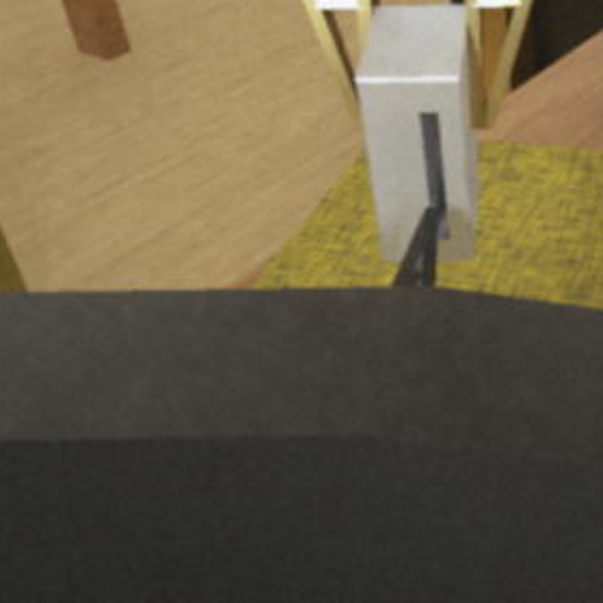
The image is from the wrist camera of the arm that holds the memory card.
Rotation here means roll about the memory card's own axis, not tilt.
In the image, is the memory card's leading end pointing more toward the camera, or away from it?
away
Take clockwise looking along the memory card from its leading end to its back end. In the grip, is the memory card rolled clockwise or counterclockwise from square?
counterclockwise
